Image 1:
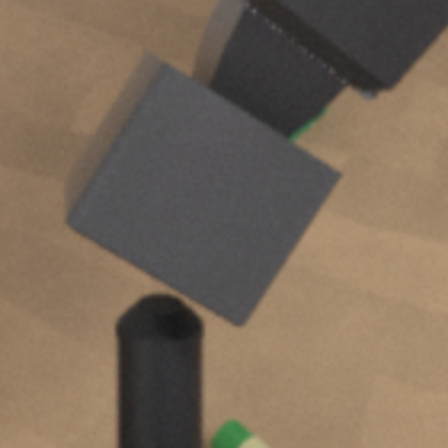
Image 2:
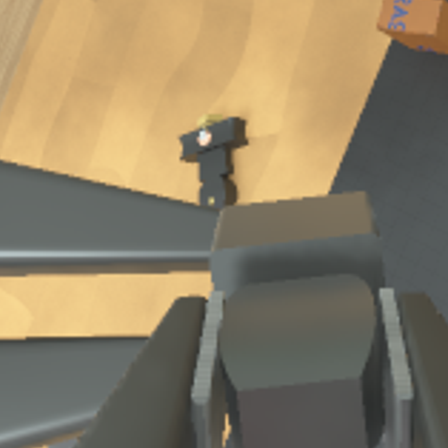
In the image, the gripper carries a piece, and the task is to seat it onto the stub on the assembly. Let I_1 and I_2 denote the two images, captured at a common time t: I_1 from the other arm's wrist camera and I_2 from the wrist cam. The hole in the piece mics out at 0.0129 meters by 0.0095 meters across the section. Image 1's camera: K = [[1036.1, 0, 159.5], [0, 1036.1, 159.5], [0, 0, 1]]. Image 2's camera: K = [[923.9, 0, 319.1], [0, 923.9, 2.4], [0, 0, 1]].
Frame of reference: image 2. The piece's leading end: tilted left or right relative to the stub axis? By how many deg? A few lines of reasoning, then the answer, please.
Leading end at (301, 259)
30 mm back along its center line: (302, 359)
If it were straight, that would be at (292, 218)
The difference has a component of 9.4 px right
At about 8.2 px/mm, that's 9.4 / 8.2 = 1.1 mm
Its tail end leans asin(1.1 / 30) = 2° that way, so its leading end points left
Answer: 2 degrees left
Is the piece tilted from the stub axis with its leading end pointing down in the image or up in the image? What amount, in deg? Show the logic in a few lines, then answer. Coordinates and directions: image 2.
Leading end at (301, 259)
30 mm back along its center line: (302, 359)
If it were straight, that would be at (292, 218)
The difference has a component of 135.8 px down in the image
At about 8.51 px/mm, that's 135.8 / 8.51 = 16.0 mm
Its tail end leans asin(16.0 / 30) = 32° that way, so its leading end points up in the image
Answer: 32 degrees up
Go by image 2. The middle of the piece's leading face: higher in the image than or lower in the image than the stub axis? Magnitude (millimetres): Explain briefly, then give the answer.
Leading end at (301, 259), stub at (296, 274)
Gap along the axis ≈ 5.4 mm
Pushed straight on, it lands at (302, 264)
Its miss has a component of 9.4 px up in the image
Scale that way ≈ 6.53 px/mm
Offset = 9.4 / 6.53 = 1.4 mm
Answer: 1.4 mm higher
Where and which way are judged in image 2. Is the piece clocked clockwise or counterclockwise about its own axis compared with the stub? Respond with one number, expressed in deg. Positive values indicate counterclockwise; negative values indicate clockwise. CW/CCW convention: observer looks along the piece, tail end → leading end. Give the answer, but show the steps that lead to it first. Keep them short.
Across its leading end, its midline runs from (226, 267) to (376, 251)
Matched to the stub, that would run from (225, 260) to (376, 258)
So it's rolled about 6° counterclockwise
Answer: +6
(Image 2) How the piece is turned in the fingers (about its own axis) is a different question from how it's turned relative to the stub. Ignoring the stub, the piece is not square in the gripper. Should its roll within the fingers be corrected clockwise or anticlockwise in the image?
Clockwise
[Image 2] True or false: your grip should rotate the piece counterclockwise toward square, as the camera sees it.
False
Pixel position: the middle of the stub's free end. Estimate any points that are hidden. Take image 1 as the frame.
(160, 303)
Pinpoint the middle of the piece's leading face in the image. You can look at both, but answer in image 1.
(145, 249)
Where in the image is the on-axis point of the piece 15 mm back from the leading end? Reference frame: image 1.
(225, 124)
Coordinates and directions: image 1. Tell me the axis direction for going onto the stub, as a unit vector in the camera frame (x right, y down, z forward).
[0.00, 0.99, 0.14]
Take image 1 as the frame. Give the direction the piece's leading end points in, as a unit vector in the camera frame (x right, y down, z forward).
[-0.53, 0.84, 0.08]
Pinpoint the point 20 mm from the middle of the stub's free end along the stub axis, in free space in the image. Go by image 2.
(291, 252)
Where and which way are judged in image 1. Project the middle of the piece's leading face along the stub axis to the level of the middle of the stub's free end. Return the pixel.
(145, 301)
